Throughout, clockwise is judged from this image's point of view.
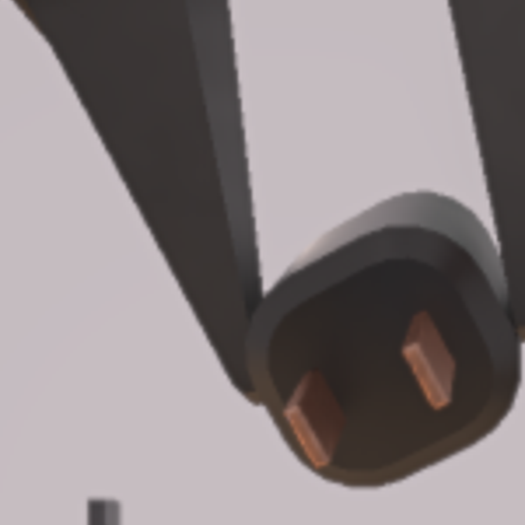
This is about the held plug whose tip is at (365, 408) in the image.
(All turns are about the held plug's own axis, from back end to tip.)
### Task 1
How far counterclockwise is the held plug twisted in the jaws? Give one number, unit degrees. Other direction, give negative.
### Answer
+14
